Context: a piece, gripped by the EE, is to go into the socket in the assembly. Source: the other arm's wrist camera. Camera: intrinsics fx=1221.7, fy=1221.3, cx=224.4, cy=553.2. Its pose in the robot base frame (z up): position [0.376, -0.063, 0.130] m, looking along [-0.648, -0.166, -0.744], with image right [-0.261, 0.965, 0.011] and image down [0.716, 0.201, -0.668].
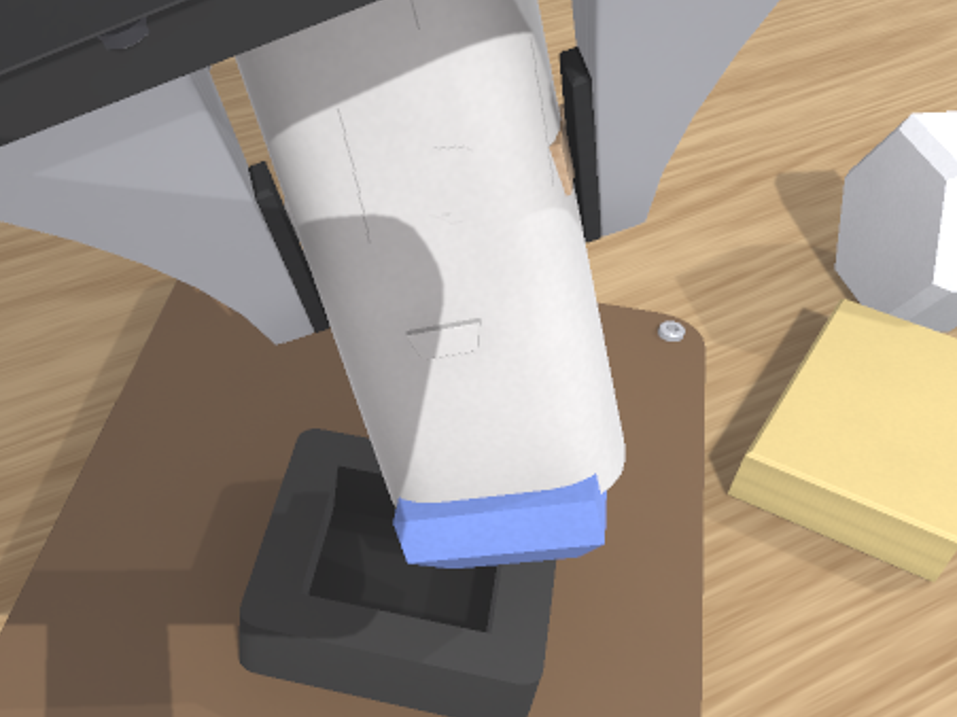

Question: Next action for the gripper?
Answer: Tilt the piece's top 23° to the right, pivoting on its bottom. Move the piece 12.2 mm to the left. Then guide it straight in.

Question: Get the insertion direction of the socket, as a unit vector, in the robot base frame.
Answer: [0.00, 0.00, -1.00]

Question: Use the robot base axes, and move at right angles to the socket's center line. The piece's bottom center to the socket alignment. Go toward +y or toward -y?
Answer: -y

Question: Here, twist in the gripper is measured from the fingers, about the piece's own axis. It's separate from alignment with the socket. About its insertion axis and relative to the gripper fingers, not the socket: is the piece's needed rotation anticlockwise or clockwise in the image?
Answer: anticlockwise

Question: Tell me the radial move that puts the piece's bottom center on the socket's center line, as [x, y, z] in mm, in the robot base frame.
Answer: [0.2, -12.2, 0.0]

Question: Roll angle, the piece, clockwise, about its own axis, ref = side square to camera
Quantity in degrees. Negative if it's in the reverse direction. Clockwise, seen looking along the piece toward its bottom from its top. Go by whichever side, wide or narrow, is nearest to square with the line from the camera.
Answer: 14

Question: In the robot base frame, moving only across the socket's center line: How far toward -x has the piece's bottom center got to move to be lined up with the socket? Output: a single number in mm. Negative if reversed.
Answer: -0.2
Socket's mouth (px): (410, 544)
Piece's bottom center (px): (519, 521)
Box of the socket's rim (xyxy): [300, 465, 512, 633]
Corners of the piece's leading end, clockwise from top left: (465, 489), (583, 475), (579, 557), (452, 568)
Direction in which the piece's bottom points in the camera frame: [0.35, 0.72, 0.60]
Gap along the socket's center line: 7.6 mm
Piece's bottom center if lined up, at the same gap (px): (417, 502)
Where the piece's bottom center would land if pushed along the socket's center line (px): (507, 563)
